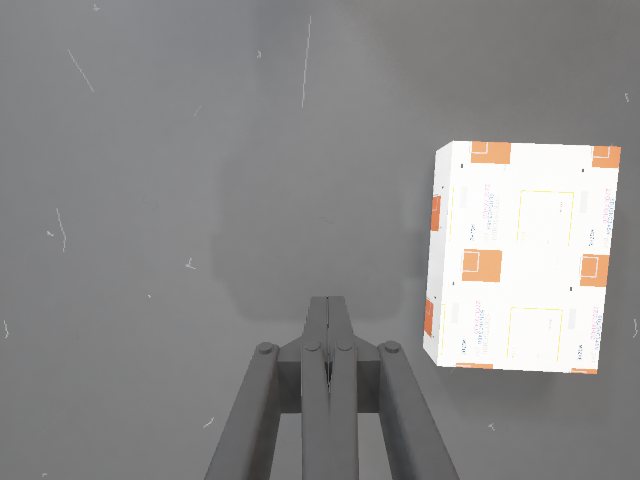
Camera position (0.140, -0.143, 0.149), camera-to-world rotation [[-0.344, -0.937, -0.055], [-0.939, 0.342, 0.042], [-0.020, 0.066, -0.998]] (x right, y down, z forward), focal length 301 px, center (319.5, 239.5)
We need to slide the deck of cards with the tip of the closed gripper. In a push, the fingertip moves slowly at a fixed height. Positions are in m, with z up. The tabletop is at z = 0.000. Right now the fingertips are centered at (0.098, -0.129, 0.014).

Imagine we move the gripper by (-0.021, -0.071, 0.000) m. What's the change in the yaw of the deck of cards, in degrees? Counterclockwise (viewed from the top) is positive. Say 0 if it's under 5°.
20

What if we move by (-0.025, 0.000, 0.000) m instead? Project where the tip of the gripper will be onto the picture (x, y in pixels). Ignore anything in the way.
(346, 365)
